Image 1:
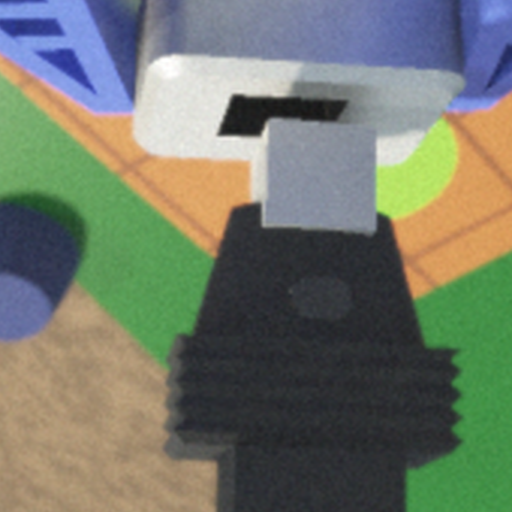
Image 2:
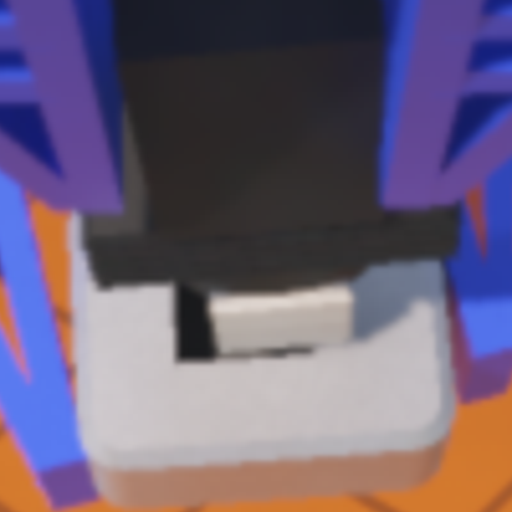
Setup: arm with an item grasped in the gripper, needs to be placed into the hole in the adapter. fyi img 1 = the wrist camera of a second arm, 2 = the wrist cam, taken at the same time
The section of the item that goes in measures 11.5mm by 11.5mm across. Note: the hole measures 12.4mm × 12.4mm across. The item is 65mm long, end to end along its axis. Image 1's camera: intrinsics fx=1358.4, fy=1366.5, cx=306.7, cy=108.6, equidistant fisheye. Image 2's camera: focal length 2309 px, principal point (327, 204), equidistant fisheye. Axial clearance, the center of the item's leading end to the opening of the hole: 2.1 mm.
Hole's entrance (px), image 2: (240, 293)
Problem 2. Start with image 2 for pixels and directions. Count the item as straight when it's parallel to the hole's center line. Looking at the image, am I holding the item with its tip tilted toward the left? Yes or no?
No
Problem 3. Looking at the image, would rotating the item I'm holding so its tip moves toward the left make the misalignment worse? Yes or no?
No
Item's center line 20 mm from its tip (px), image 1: (309, 322)
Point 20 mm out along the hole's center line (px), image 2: (236, 212)
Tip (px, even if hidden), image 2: (280, 287)
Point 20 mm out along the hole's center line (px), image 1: (283, 301)
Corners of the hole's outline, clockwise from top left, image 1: (231, 93), (349, 100), (325, 141), (215, 135)
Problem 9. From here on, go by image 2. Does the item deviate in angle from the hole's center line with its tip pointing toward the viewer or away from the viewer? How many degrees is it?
0°
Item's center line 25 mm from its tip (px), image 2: (268, 181)
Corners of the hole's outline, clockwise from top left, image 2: (167, 233), (304, 223), (315, 355), (175, 364)
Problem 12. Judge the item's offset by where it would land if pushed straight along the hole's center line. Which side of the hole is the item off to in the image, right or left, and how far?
Right, 4 mm
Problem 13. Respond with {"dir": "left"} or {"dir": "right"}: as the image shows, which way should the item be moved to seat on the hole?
{"dir": "left"}
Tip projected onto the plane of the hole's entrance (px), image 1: (311, 121)
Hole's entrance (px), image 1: (280, 118)
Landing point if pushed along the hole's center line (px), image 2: (280, 295)
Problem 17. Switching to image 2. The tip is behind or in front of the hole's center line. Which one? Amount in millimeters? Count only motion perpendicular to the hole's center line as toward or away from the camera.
0 mm
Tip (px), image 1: (312, 140)
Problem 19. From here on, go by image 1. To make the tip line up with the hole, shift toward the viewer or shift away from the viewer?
Toward
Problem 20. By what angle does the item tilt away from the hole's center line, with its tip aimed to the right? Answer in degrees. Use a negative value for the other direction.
+2
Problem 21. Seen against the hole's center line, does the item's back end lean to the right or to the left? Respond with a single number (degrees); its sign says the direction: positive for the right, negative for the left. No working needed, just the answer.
-2
